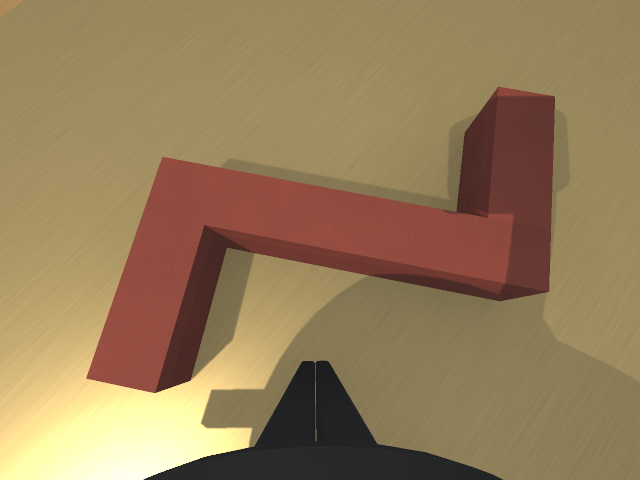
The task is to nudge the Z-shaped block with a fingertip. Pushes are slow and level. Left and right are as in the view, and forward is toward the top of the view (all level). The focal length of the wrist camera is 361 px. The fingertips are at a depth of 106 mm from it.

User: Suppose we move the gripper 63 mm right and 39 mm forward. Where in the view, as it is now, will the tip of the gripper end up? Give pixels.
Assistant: [509, 240]

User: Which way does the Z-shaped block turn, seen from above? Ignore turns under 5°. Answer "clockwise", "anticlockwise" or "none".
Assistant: anticlockwise
